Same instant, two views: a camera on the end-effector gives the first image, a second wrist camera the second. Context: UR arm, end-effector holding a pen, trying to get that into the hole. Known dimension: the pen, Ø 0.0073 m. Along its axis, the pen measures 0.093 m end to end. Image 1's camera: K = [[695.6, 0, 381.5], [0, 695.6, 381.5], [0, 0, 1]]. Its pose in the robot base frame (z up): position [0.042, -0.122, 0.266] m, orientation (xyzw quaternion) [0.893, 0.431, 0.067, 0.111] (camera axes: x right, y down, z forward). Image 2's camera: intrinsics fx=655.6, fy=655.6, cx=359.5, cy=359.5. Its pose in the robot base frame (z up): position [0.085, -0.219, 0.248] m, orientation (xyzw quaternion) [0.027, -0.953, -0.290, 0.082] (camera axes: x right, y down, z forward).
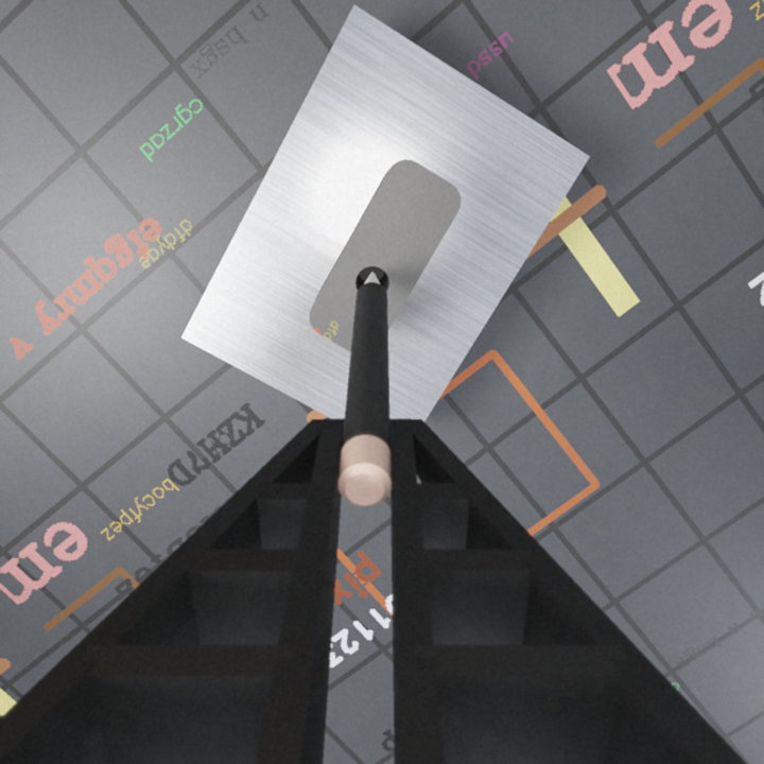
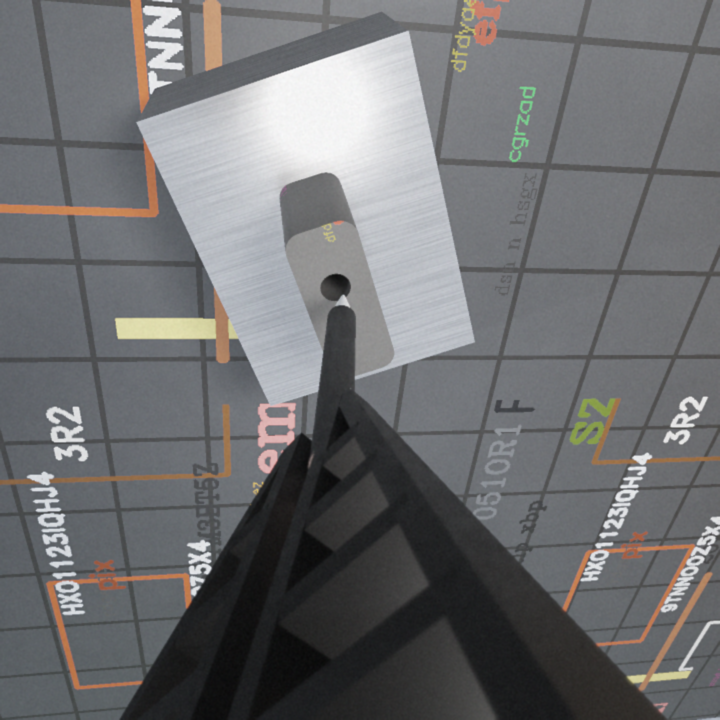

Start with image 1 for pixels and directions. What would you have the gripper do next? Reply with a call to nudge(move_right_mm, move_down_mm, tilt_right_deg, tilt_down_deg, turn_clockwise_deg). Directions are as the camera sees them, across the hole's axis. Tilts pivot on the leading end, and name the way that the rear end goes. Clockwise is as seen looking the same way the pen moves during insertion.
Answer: nudge(0.0, 2.7, 1, -12, 0)
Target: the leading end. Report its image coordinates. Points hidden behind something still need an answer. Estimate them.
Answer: [372, 273]
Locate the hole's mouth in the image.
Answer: [372, 283]
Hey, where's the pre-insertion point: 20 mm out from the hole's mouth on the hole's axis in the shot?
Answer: [373, 293]
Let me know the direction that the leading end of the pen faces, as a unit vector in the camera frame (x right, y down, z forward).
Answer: [0.00, -0.46, 0.89]
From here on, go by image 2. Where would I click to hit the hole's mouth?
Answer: [335, 287]
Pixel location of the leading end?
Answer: [343, 296]
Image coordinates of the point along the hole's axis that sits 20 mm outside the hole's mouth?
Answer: [344, 324]
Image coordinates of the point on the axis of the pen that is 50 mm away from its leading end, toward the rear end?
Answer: [337, 374]
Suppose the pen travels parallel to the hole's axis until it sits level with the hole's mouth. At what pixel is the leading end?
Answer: [342, 293]
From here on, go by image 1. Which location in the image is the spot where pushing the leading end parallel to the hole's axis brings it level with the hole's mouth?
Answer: [372, 272]
